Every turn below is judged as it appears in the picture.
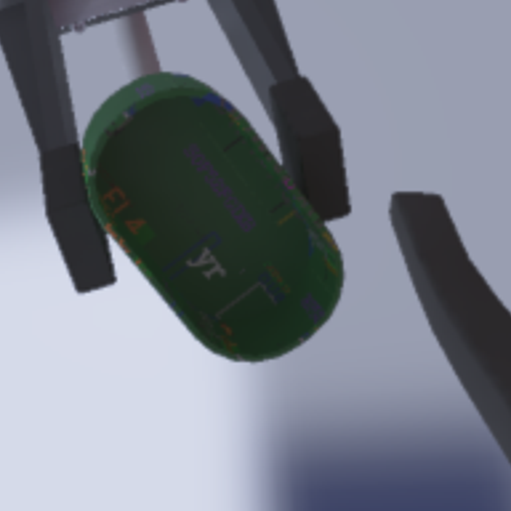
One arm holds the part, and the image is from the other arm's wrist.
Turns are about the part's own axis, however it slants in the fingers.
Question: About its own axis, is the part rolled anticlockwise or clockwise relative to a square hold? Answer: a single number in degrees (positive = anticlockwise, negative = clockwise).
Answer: +21.1
